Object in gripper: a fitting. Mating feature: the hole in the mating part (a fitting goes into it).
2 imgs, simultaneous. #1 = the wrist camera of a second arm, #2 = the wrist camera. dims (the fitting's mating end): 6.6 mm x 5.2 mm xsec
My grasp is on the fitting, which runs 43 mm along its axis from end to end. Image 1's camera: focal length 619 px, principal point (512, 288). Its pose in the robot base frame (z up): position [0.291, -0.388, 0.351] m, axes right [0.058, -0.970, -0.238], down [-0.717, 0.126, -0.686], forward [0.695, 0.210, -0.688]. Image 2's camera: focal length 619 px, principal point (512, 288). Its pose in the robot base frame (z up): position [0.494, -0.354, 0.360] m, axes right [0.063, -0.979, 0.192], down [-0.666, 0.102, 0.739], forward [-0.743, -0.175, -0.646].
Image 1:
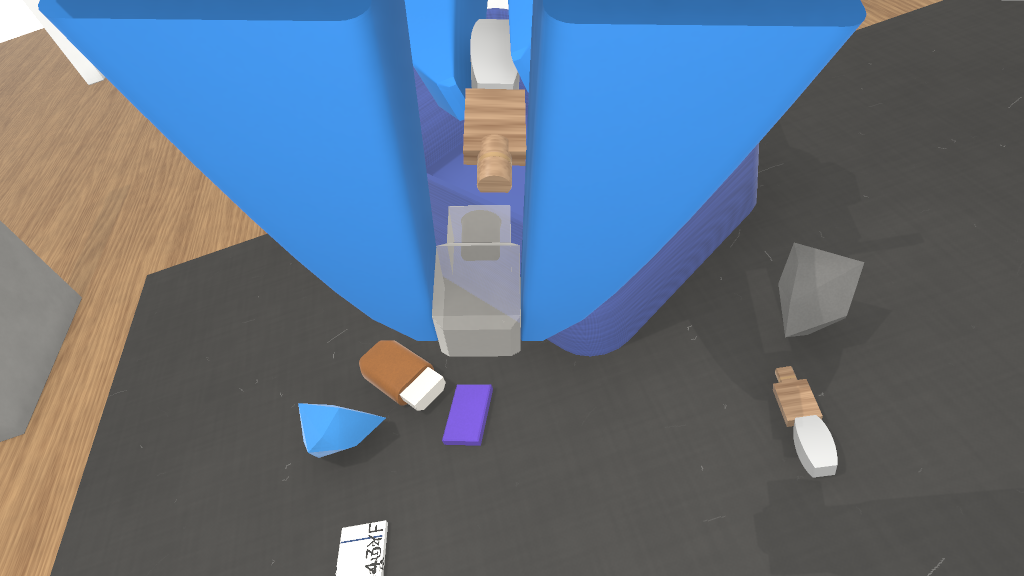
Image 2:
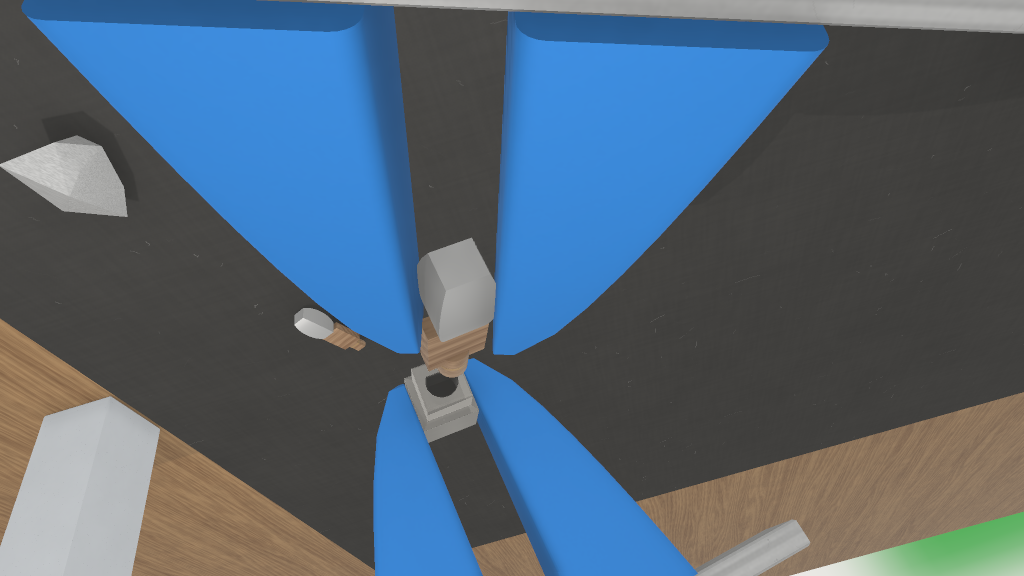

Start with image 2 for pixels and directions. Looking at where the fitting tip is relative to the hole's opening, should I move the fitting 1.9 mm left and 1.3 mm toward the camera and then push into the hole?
No. Roll the fitting 3° clockwise, as seen from its tail end. Then make that move, and slide it straight in.
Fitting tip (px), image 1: (494, 186)
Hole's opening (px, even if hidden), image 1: (481, 222)
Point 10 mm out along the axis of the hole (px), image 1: (482, 178)
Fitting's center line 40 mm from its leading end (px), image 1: (495, 42)
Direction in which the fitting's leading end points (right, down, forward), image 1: [0.01, 0.87, -0.49]
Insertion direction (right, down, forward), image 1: [0.01, 0.87, -0.49]
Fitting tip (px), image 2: (451, 363)
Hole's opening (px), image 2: (441, 381)
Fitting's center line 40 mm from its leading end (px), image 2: (458, 274)
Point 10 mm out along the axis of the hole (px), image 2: (442, 366)
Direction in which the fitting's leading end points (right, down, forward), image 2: [-0.11, 0.45, 0.89]
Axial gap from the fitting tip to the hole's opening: 8.5 mm
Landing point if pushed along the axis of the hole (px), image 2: (450, 376)
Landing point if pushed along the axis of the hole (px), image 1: (494, 223)
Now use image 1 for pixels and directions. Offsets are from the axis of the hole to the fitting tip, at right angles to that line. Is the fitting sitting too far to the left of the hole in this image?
No
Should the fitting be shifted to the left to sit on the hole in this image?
Yes
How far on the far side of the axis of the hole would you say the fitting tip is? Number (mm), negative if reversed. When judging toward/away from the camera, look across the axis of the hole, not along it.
0.3
